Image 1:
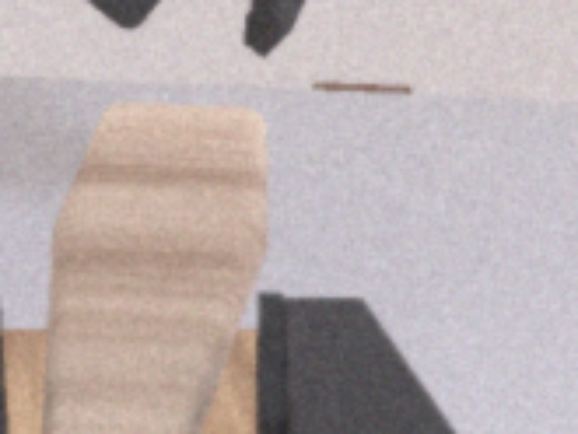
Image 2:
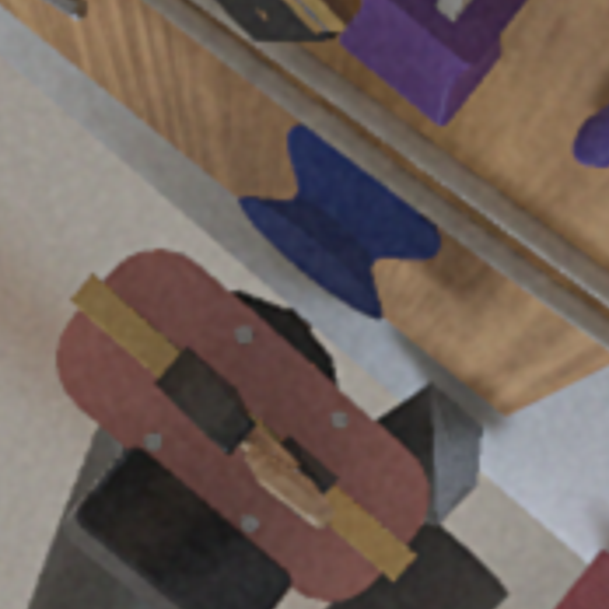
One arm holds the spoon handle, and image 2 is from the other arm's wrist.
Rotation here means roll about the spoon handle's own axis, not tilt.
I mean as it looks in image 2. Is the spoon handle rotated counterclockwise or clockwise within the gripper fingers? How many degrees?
2.5° counterclockwise
